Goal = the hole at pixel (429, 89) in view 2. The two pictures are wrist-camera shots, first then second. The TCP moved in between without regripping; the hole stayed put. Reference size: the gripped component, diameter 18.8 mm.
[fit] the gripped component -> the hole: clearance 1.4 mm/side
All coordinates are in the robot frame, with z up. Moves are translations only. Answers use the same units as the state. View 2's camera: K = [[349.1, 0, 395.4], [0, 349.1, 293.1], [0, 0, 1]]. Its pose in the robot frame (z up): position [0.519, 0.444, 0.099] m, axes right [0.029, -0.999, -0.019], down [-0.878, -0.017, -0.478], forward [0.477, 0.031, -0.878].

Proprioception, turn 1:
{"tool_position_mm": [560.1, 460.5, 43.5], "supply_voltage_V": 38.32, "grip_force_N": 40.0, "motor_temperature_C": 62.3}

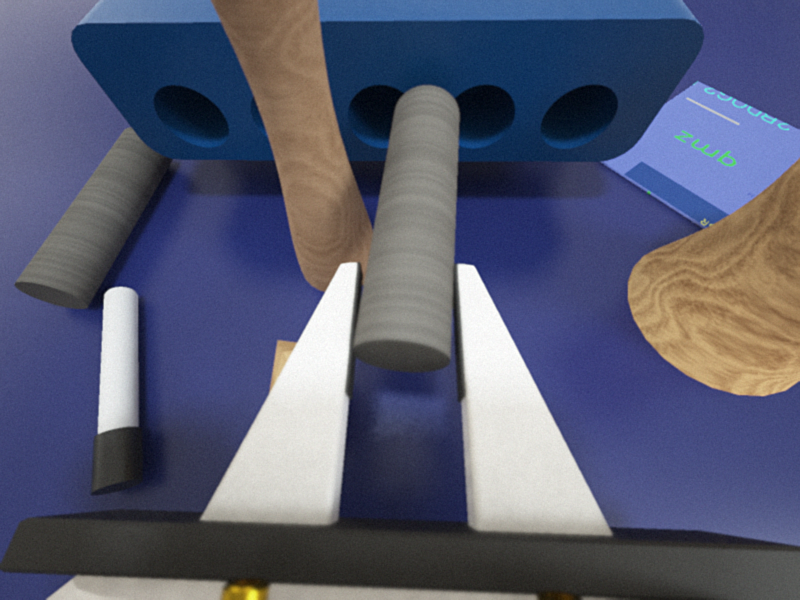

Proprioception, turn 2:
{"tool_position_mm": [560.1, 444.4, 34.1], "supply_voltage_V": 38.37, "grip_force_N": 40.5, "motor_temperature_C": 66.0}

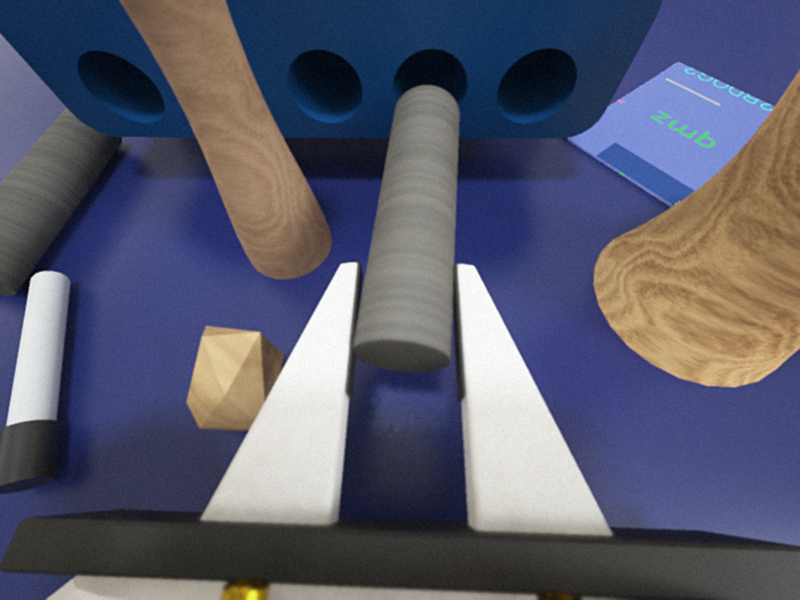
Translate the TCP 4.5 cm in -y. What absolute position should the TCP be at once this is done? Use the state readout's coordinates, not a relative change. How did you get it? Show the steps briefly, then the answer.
Now at [560.1, 444.4, 34.1]
Move by [0.0, -45.0, 0.0]
x: 560.1 + 0.0 = 560.1
y: 444.4 - 45.0 = 399.4
z: 34.1 + 0.0 = 34.1
So: [560.1, 399.4, 34.1]

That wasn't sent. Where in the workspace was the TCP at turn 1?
[560.1, 460.5, 43.5]
